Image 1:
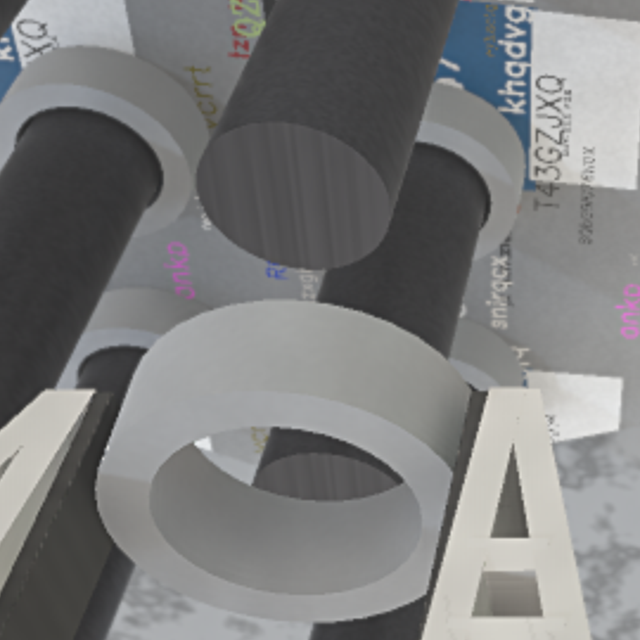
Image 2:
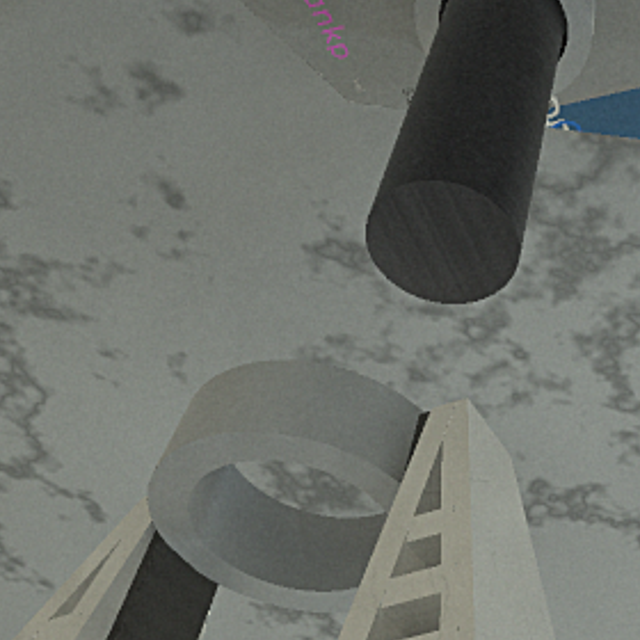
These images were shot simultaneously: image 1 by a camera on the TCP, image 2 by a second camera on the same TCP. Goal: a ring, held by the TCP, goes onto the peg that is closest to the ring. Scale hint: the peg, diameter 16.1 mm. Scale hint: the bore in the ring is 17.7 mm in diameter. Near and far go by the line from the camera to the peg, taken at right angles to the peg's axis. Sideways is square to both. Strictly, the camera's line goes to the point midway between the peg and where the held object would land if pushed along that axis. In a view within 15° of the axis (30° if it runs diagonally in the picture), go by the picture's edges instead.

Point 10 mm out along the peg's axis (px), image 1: [263, 277]
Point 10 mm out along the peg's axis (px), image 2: [426, 304]
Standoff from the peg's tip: 26.8 mm
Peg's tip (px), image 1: [294, 199]

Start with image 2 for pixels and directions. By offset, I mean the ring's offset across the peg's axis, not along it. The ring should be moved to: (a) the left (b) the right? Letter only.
b

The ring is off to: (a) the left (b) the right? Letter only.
a
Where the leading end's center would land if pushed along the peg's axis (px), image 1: [386, 188]
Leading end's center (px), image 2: [323, 455]
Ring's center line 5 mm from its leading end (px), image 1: [298, 474]
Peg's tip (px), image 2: [443, 245]

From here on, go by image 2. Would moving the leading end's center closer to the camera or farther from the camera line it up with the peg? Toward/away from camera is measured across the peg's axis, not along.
Closer

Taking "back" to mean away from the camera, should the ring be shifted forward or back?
forward

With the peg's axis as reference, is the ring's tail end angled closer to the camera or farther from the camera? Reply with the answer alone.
Farther
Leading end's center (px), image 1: [311, 421]
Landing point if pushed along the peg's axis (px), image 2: [383, 275]
